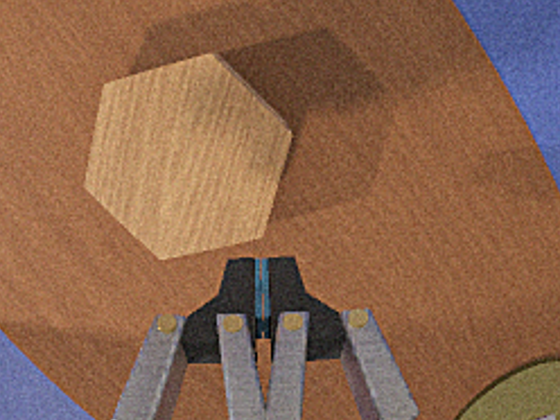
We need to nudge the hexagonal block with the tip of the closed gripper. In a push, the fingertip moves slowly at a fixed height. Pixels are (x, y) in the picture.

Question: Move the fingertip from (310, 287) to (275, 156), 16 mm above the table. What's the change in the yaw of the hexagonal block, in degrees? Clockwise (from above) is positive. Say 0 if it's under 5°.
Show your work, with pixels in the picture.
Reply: In the picture, it goes mostly up.
The center of mass is at (188, 154).
The push's line passes right of the center of mass.
Pushing up, right of the center of mass, turns it counterclockwise.
Answer: -24
